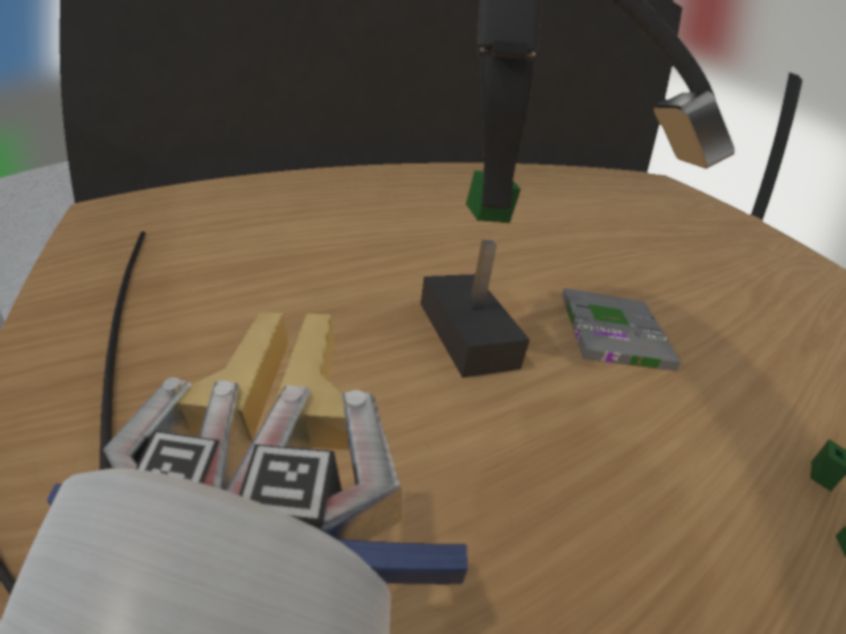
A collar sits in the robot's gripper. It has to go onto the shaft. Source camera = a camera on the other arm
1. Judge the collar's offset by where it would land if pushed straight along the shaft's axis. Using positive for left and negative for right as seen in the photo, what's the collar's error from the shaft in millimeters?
+4.1 mm
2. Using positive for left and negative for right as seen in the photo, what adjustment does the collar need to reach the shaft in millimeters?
-4.1 mm
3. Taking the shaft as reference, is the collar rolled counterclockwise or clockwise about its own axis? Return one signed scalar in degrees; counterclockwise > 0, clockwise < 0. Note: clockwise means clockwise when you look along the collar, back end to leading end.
-3
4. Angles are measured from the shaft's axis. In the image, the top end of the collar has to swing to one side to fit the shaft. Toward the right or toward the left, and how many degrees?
Toward the left, 6°
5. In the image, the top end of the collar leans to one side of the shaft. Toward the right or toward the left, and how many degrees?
Toward the right, 6°
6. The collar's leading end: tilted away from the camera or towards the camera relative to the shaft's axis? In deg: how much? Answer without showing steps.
Away, 6°
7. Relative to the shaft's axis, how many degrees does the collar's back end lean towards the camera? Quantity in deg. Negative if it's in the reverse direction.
6
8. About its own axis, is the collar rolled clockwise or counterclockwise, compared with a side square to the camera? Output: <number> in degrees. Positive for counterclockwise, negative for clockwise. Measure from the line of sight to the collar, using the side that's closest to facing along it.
28
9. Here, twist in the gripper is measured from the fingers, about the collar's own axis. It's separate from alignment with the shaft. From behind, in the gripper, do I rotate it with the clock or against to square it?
with
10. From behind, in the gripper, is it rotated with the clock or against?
against
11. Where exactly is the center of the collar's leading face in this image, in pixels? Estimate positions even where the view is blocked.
(487, 213)
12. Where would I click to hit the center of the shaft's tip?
(489, 242)
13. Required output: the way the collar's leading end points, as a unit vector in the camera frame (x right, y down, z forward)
[-0.19, 0.76, 0.63]
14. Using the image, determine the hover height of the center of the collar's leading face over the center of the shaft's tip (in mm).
17.8 mm
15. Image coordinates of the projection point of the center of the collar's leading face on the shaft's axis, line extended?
(494, 214)
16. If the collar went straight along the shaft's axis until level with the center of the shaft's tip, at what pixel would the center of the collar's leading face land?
(482, 241)
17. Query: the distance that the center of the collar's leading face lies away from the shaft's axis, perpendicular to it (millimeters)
4.3 mm
